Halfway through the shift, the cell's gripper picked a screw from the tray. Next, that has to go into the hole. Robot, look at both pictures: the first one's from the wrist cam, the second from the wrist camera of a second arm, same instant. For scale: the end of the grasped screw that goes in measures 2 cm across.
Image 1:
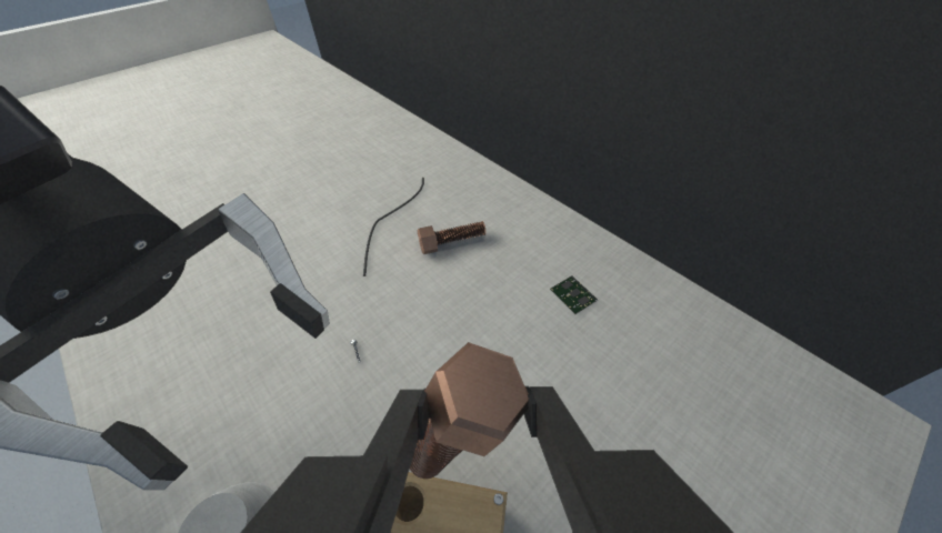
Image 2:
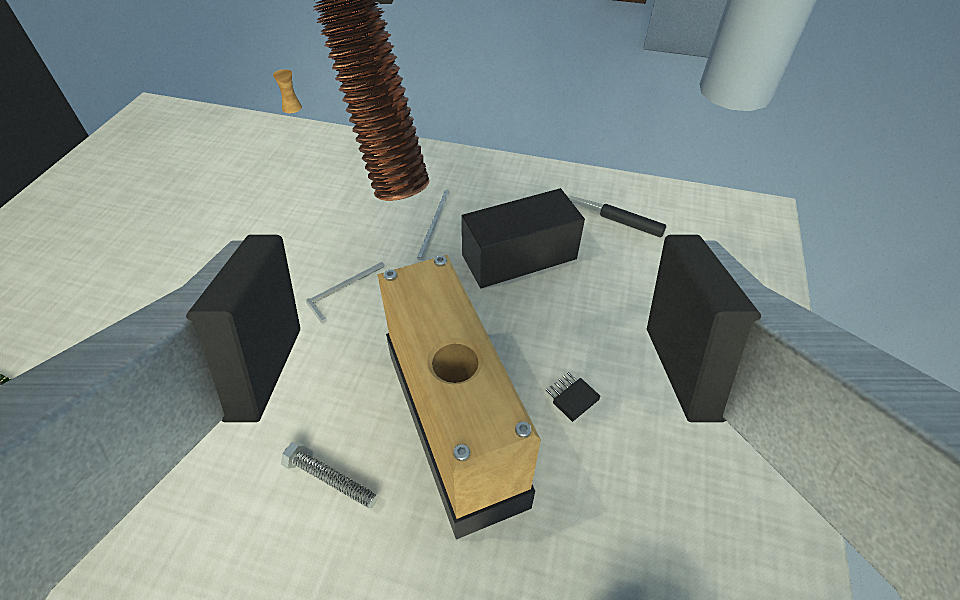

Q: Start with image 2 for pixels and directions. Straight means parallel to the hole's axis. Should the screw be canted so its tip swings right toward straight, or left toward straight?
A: Left
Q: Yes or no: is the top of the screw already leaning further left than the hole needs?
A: yes
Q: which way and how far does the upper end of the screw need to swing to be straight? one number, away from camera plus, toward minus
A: -17.2°
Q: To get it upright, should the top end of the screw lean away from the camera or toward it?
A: toward
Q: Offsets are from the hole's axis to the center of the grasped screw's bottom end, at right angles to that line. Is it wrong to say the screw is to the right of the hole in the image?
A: Yes
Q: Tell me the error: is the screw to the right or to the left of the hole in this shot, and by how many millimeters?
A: To the left, 14 millimeters
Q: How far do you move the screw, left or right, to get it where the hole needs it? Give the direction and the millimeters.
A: 14 mm right
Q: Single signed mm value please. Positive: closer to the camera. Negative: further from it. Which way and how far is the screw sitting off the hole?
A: -15
